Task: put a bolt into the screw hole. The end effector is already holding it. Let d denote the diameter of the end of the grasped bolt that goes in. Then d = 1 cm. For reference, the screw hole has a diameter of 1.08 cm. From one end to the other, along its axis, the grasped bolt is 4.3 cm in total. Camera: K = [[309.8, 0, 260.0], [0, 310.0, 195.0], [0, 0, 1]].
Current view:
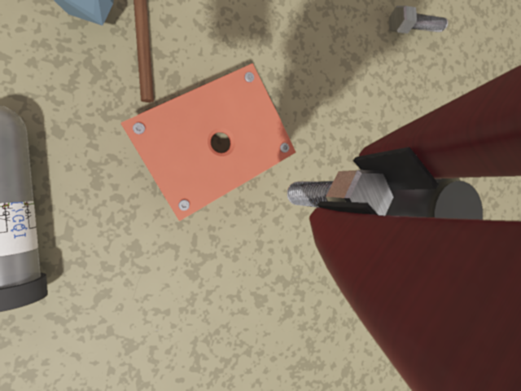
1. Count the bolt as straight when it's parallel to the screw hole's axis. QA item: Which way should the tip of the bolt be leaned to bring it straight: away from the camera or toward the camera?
The tip should be leaned 2° away from the camera.
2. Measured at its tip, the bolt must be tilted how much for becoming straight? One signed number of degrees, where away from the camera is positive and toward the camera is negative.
+2°
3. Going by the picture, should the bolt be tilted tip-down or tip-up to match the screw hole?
tip-down
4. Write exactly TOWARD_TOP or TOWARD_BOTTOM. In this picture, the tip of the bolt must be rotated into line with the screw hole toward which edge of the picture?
TOWARD_BOTTOM
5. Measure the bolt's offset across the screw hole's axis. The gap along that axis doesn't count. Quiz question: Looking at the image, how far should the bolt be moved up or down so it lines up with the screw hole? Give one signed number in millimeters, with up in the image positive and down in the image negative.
+30 mm
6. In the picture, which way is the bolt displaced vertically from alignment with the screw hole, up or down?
Down
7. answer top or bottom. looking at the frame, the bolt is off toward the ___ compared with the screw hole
bottom
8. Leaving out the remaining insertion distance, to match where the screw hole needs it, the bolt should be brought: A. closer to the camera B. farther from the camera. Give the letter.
A
